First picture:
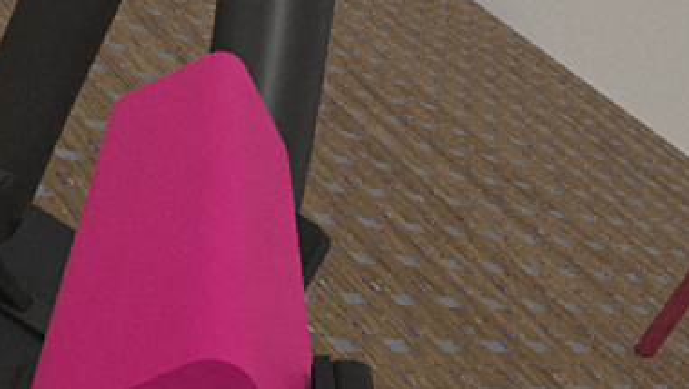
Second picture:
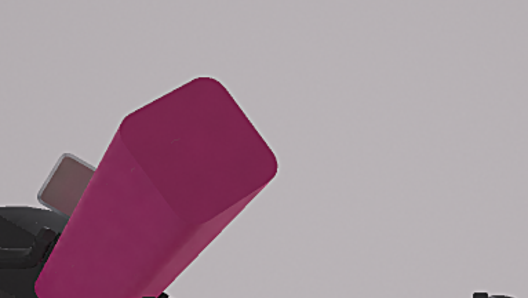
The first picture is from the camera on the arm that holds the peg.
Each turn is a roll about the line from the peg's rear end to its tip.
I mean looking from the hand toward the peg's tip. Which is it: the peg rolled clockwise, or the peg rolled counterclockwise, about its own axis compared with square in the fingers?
counterclockwise
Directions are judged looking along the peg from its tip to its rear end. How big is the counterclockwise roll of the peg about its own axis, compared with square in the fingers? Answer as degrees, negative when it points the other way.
-25
